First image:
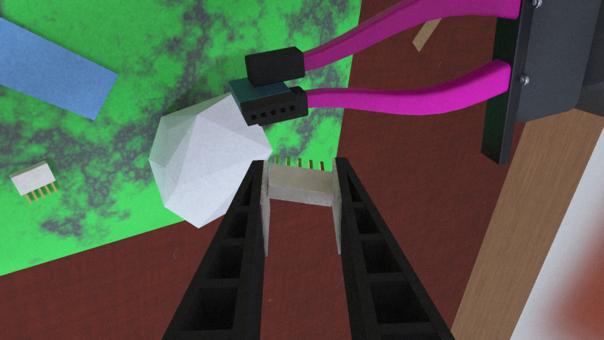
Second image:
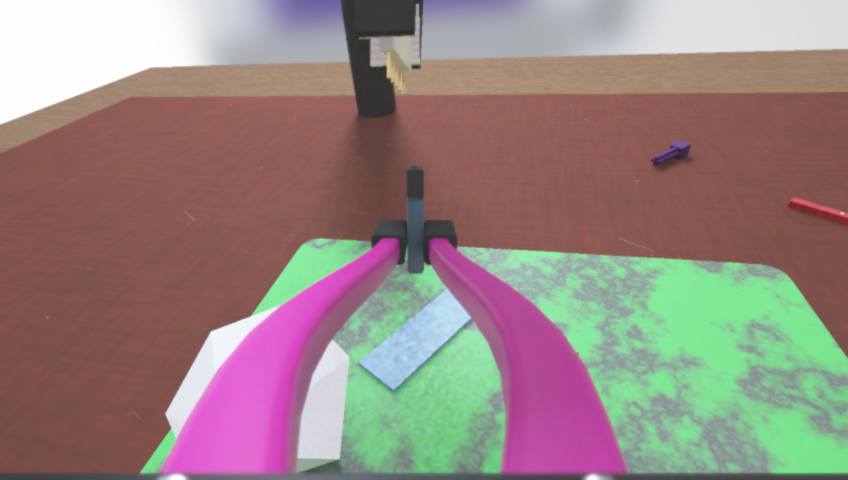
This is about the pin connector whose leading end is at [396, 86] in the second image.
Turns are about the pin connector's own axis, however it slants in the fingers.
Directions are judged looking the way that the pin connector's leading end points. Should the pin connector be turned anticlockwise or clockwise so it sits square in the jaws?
Anticlockwise
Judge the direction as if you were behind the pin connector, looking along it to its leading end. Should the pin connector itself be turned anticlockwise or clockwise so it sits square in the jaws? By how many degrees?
12° anticlockwise
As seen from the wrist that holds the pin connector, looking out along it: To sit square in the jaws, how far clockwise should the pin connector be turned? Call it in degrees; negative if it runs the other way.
-12
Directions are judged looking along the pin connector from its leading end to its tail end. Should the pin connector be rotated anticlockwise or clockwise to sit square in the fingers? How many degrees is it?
12° clockwise
